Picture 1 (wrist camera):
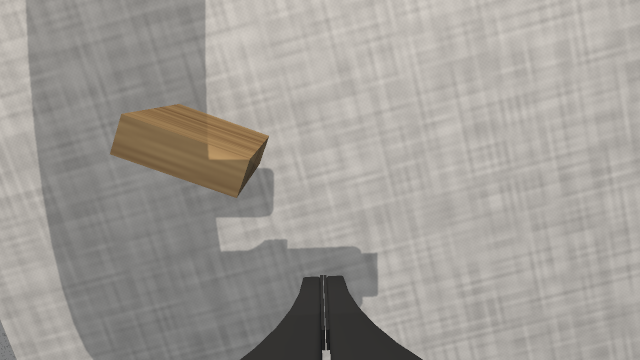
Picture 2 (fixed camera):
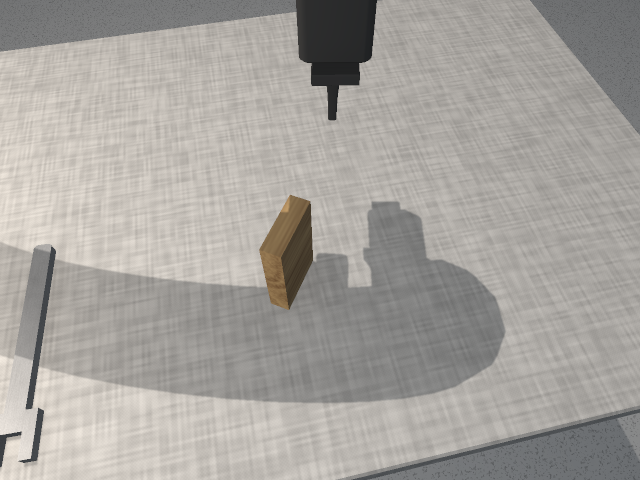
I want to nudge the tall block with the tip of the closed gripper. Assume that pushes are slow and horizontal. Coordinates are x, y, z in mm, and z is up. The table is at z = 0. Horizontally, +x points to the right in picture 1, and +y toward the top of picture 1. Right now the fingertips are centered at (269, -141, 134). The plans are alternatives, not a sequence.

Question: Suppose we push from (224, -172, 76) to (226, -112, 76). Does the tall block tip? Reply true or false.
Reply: true

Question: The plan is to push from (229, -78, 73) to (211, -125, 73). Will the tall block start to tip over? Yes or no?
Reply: Yes
